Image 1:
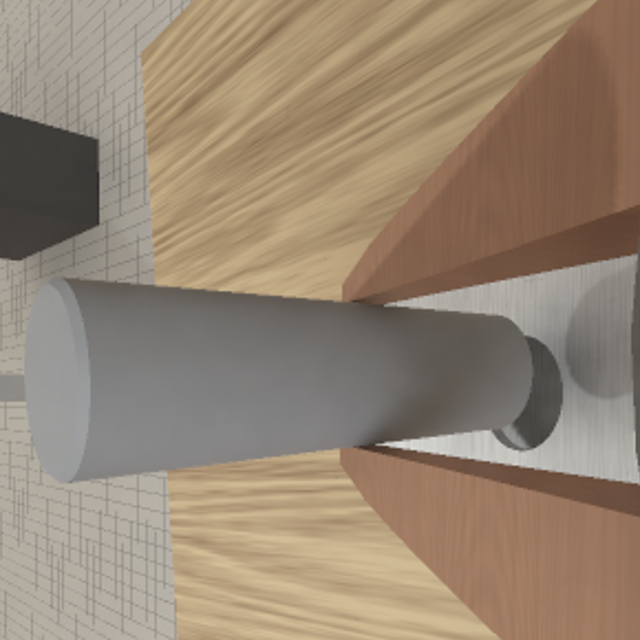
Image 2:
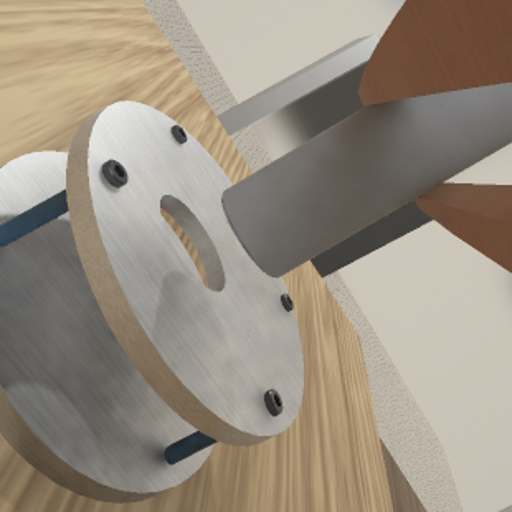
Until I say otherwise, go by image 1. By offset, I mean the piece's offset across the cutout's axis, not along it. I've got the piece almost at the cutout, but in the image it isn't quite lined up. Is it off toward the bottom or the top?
top
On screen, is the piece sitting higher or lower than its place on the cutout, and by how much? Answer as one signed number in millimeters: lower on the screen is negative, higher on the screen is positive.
+6 mm
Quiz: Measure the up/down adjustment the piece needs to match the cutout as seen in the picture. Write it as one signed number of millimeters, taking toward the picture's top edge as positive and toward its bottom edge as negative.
-6 mm
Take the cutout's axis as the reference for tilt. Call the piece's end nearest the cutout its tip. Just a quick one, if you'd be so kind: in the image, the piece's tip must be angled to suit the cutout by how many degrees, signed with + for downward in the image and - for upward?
+2°
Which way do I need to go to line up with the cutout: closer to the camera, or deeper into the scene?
Deeper into the scene.
